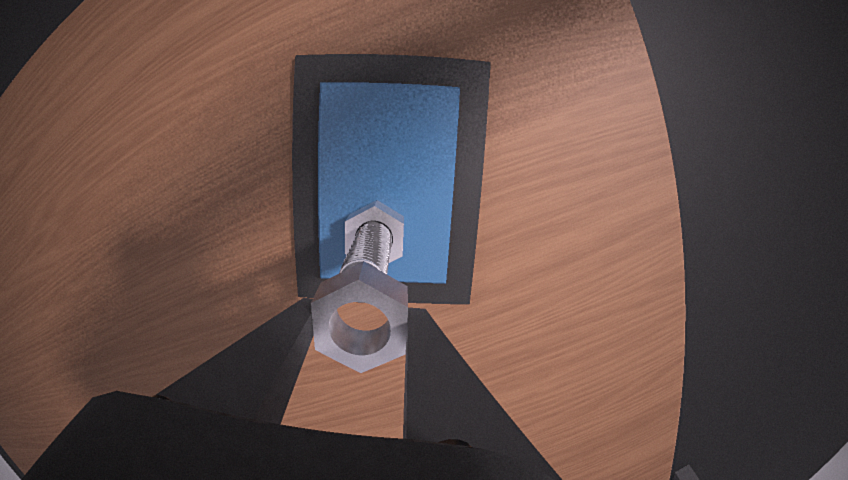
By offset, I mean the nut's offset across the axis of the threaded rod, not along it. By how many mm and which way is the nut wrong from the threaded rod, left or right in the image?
3 mm right
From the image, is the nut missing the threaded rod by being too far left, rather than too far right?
No
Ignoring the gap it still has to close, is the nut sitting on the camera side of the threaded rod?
No
